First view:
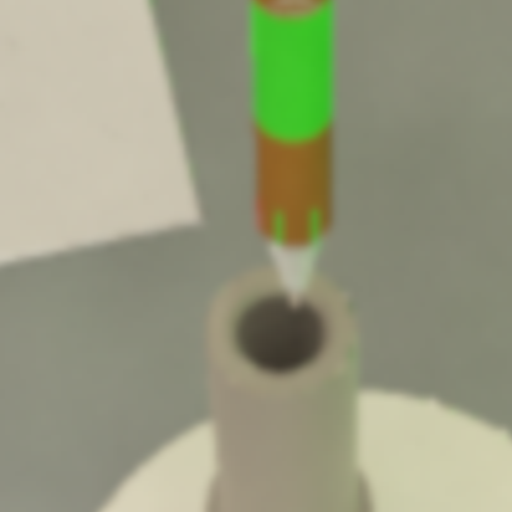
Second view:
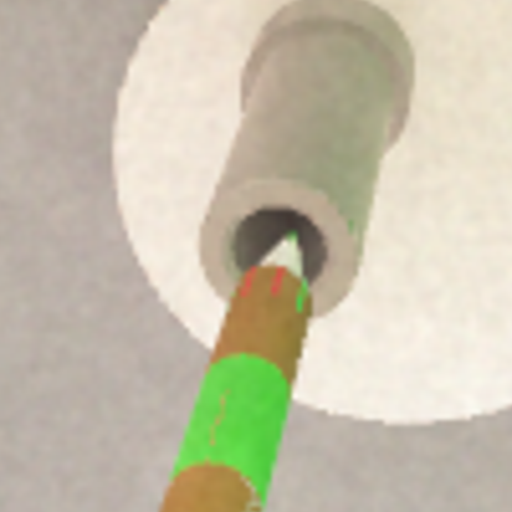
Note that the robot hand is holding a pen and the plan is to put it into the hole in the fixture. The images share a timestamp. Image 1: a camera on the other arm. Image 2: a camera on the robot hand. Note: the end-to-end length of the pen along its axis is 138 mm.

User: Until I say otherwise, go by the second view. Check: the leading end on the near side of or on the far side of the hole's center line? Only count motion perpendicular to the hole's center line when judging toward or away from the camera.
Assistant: Near side
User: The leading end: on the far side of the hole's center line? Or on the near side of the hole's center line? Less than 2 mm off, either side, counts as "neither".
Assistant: Near side
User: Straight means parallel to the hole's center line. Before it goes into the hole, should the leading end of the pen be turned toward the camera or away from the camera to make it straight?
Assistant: toward
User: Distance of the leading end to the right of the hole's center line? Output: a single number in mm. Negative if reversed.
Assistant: +1
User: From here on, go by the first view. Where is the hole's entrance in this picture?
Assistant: [280, 329]
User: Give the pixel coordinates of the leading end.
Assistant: [295, 303]
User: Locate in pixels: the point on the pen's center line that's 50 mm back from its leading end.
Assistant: [292, 32]
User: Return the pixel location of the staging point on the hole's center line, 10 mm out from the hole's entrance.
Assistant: [278, 284]
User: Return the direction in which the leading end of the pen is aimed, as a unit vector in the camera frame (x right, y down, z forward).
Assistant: [-0.01, 0.51, 0.86]
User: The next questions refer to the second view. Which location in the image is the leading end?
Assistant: [291, 236]
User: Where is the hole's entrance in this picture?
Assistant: [277, 254]
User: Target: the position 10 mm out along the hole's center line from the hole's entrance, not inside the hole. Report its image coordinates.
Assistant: [265, 295]
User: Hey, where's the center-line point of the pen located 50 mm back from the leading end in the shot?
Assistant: [225, 463]
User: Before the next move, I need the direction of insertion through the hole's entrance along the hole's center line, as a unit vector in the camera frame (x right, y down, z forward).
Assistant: [0.22, -0.37, 0.90]
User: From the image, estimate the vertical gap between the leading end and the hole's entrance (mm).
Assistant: 1 mm
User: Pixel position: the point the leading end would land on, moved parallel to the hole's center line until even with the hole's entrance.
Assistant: [293, 231]
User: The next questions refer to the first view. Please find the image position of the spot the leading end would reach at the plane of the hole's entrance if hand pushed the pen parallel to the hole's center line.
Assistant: [296, 309]
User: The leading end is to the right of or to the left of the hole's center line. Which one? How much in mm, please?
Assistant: Right, 2 mm
